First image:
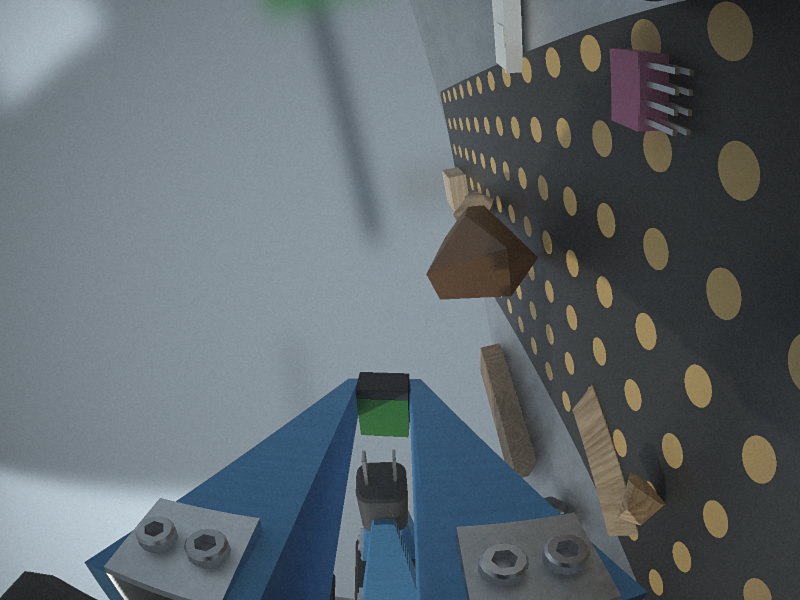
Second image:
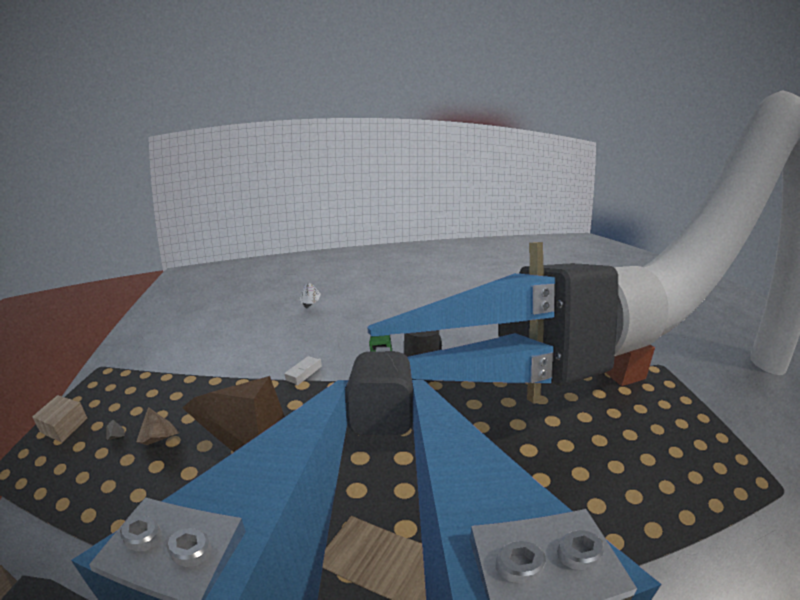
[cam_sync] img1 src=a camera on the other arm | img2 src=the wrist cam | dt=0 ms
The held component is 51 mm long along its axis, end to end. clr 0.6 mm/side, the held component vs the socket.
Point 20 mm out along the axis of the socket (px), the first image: [388, 458]
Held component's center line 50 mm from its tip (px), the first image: [384, 513]
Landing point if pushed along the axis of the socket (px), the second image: [384, 351]
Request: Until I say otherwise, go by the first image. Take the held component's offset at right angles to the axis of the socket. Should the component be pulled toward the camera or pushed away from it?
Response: pushed
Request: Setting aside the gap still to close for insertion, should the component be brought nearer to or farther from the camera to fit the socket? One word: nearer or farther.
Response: farther
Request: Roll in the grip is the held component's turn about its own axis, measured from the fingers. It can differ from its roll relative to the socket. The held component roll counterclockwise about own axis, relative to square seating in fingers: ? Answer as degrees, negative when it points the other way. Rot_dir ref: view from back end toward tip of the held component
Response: 0
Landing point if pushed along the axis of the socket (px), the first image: [376, 430]
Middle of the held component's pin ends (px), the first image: [378, 455]
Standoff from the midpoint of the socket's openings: 15.7 mm
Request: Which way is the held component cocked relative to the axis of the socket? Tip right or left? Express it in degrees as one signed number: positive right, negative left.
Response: 0
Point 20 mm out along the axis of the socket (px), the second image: [379, 372]
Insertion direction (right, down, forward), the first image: [-0.02, -0.89, -0.46]
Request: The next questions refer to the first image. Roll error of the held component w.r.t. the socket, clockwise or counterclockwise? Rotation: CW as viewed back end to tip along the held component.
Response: Clockwise
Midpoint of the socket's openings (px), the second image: [381, 358]
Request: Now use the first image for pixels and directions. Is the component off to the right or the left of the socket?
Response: It's off to the left.
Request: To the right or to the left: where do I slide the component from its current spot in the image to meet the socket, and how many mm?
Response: To the right, 4.0 mm
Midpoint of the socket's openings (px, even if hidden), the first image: [386, 427]
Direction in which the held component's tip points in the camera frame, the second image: [-0.01, -0.17, 0.99]
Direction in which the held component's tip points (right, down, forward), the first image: [-0.02, -0.89, -0.46]
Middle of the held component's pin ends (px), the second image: [383, 361]
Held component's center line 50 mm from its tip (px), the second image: [379, 408]
